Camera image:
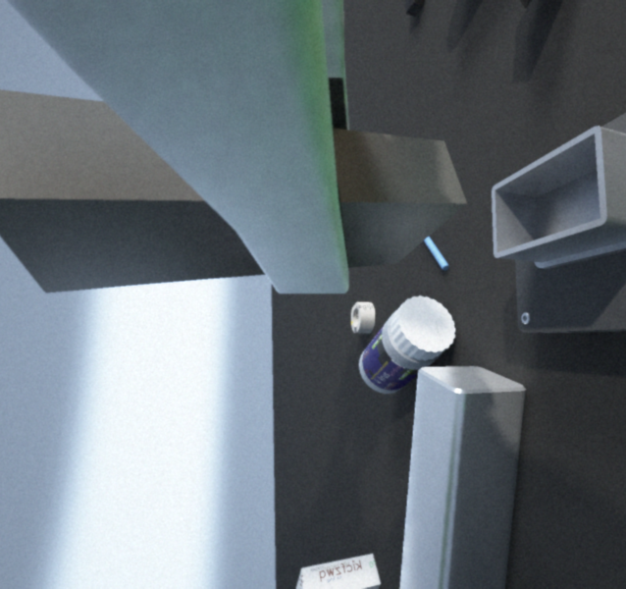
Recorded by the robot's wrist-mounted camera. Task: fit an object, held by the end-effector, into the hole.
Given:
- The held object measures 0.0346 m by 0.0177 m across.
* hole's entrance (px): (538, 201)
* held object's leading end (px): (418, 209)
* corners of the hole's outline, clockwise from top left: (494, 190), (594, 133), (600, 218), (497, 252)
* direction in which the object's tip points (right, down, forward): [0.86, -0.11, 0.50]
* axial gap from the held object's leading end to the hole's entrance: 37 mm
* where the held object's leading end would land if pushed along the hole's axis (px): (523, 224)
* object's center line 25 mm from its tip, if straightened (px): (331, 196)
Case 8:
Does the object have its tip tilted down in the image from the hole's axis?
no
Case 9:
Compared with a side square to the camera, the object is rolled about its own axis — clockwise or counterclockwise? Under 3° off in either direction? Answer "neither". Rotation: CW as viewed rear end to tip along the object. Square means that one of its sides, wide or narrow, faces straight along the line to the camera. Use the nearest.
counterclockwise
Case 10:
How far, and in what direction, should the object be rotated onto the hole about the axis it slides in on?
13 degrees clockwise
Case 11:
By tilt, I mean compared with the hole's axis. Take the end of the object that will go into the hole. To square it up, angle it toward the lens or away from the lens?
Toward the lens
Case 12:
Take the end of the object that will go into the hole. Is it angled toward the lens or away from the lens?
Away from the lens
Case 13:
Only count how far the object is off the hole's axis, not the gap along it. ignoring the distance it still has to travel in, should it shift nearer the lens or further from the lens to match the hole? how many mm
nearer the lens, 4 mm
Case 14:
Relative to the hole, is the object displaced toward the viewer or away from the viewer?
Away from the viewer
